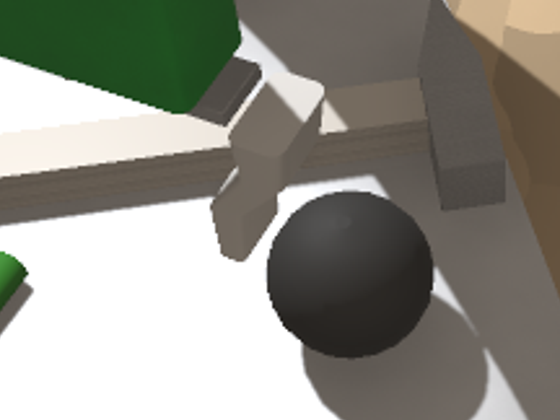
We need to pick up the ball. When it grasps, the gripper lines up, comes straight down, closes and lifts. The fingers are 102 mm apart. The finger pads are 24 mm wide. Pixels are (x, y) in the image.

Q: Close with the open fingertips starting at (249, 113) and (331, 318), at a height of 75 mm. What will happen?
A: The fingers miss it, and close on air.
